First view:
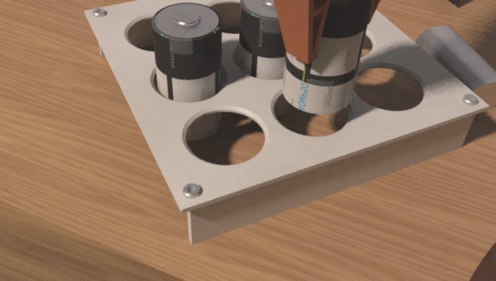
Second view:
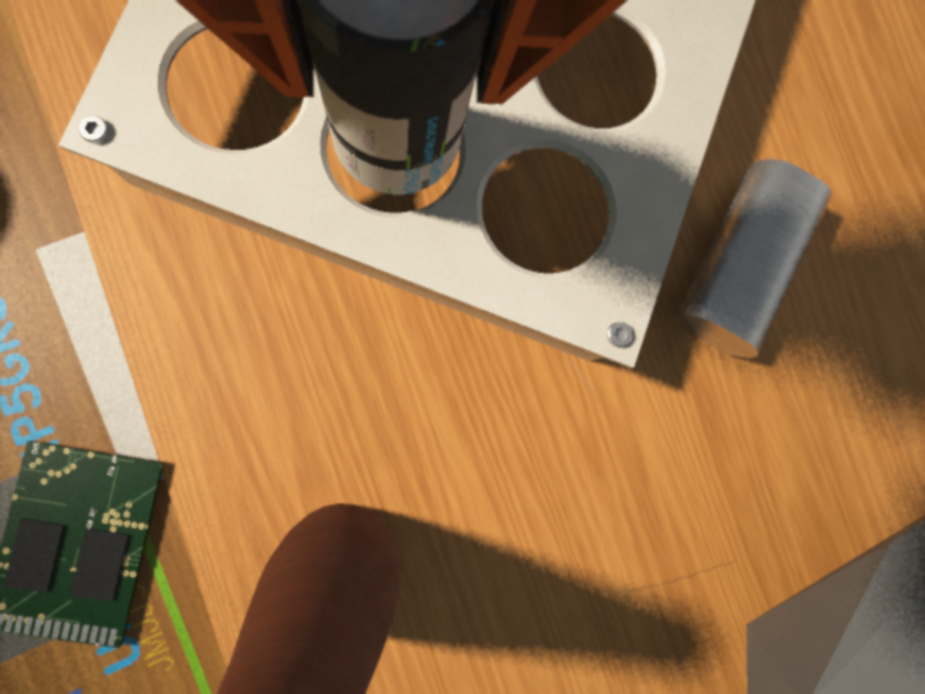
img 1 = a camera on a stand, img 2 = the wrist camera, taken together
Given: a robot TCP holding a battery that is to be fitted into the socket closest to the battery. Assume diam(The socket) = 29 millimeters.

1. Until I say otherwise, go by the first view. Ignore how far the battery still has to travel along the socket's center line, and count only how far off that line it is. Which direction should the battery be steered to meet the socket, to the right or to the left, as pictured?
It should be steered to the left.
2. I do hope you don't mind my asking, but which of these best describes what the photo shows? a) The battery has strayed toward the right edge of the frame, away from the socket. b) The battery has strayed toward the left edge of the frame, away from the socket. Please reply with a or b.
a
